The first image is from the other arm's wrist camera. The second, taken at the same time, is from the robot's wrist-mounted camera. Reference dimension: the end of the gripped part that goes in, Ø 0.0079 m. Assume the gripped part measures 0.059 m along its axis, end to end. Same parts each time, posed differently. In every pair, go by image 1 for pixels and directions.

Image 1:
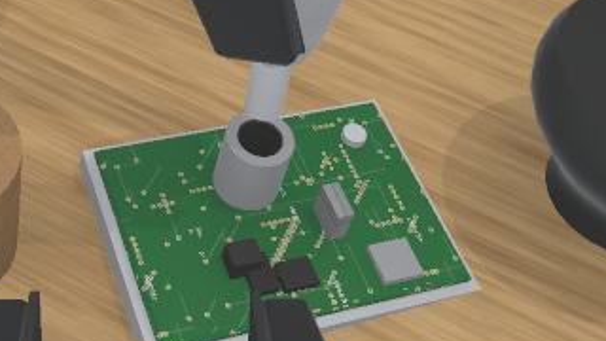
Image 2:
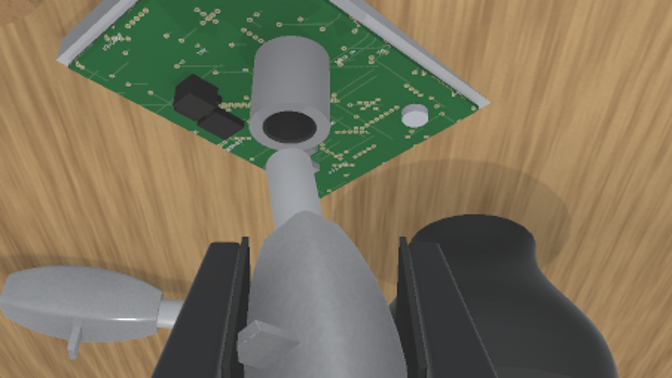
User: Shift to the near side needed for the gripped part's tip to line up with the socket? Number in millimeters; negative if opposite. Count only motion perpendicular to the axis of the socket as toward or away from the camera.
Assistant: 0

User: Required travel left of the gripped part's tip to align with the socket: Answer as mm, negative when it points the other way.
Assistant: -1

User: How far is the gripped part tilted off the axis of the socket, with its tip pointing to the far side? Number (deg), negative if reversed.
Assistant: -11

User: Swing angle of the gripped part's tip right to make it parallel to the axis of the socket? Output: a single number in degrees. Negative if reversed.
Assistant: -5
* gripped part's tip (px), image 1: (262, 109)
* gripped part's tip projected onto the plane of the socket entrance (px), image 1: (254, 134)

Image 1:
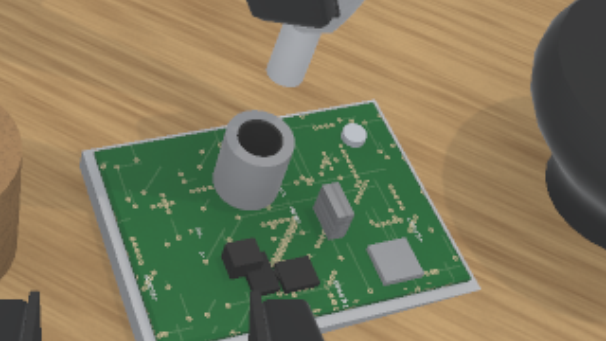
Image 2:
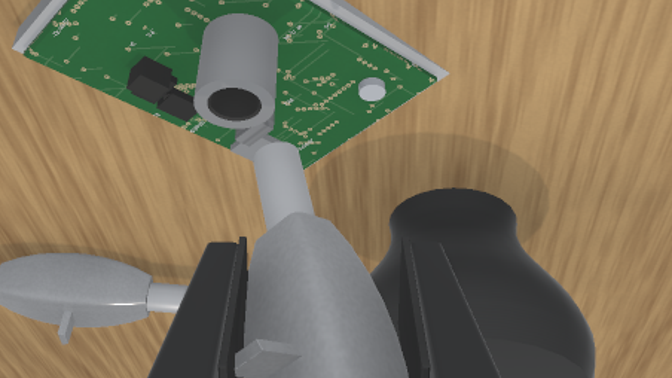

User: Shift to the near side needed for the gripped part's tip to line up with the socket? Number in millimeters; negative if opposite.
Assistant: 8

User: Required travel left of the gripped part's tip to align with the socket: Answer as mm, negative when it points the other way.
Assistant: 1

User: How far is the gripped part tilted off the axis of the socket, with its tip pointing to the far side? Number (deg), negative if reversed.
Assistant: -13

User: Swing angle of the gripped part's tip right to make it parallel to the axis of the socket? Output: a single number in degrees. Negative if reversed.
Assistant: 2
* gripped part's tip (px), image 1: (284, 75)
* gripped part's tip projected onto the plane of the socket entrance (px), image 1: (272, 110)

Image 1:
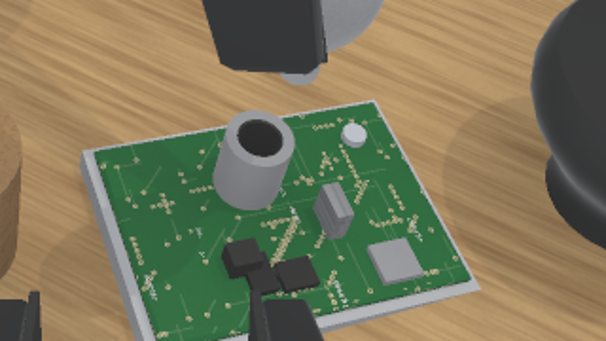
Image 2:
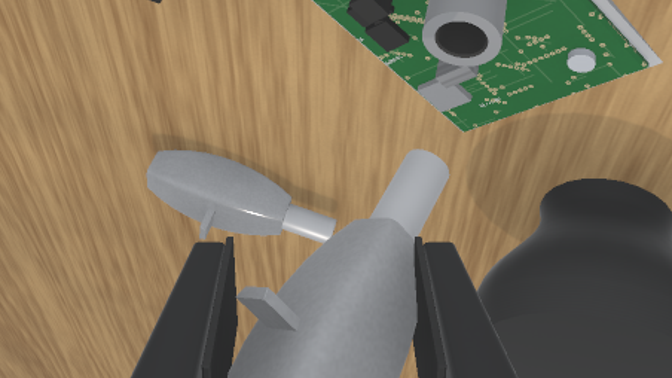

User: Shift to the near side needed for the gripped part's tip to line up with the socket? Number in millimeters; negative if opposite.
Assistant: -2

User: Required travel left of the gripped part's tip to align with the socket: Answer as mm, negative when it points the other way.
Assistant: 3

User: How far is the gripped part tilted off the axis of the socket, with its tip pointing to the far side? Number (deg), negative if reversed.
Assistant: 16

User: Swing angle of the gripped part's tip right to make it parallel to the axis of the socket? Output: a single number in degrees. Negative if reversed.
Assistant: -2
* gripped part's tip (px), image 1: (298, 67)
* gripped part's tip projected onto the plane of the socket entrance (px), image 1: (270, 150)
